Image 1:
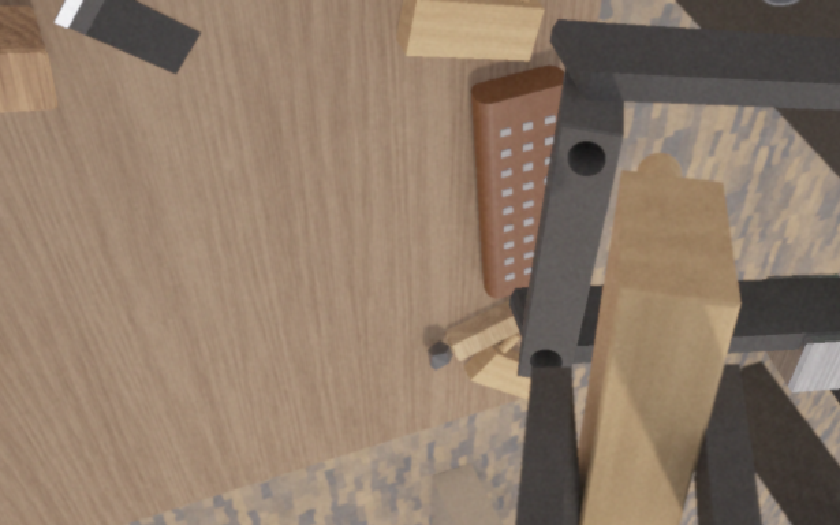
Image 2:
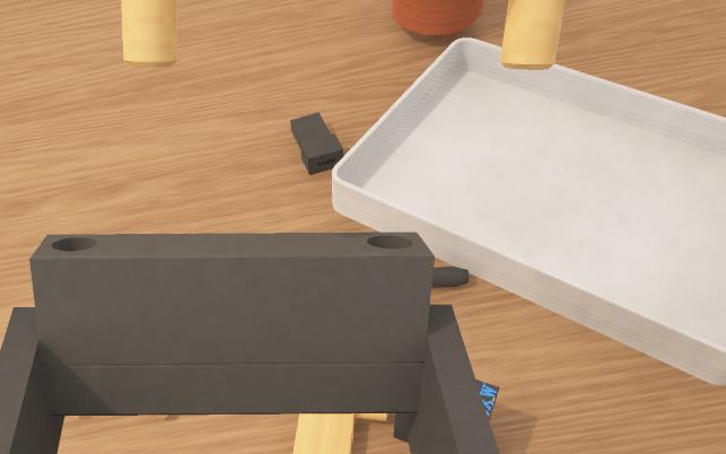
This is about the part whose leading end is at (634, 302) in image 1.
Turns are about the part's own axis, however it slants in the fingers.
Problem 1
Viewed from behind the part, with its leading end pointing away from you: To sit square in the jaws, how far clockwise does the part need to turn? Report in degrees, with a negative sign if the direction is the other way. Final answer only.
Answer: -9
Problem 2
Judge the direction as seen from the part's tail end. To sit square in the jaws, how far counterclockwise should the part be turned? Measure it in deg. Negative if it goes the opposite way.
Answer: 9
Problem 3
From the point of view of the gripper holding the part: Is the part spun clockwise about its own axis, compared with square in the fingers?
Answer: yes
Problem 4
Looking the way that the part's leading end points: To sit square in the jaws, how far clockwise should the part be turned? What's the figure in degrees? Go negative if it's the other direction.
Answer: -9
